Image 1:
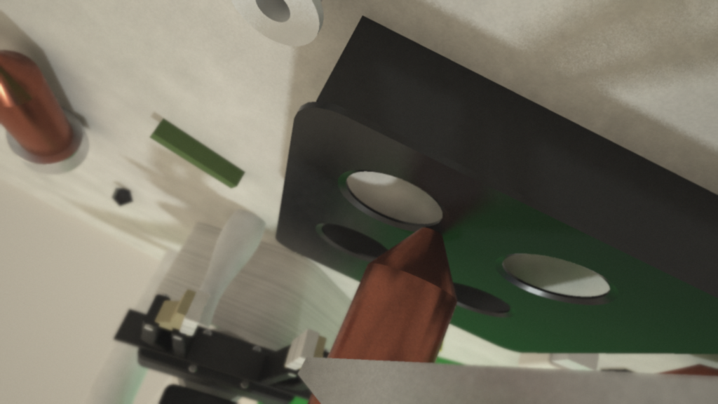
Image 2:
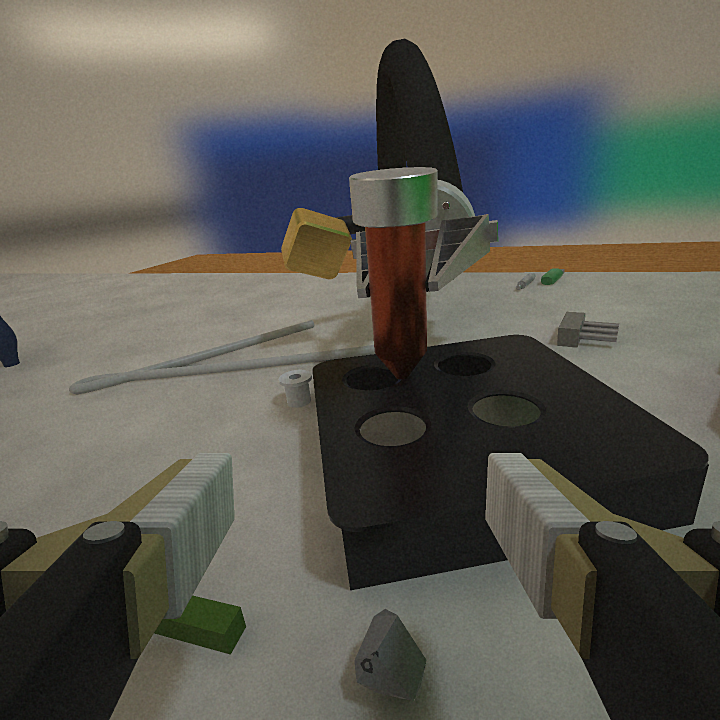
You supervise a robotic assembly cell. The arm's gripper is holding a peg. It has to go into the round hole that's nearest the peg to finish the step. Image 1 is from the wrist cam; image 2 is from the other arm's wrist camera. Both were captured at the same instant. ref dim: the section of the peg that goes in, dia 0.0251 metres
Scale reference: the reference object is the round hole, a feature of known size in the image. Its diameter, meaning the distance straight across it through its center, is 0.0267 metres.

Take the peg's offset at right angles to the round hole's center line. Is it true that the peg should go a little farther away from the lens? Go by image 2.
Yes

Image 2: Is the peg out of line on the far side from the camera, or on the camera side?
On the camera side, 2.9 mm.

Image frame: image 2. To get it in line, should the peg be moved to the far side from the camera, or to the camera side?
To the far side from the camera, 2.9 mm.

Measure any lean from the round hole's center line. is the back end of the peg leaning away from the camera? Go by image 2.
no

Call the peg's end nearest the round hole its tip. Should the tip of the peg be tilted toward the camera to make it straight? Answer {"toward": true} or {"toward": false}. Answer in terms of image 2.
{"toward": true}

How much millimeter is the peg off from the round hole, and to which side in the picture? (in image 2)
14.6 mm to the right

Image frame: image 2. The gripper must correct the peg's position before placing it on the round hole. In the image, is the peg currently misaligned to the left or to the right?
To the right

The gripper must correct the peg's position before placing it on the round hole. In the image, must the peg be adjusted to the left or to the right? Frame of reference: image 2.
To the left
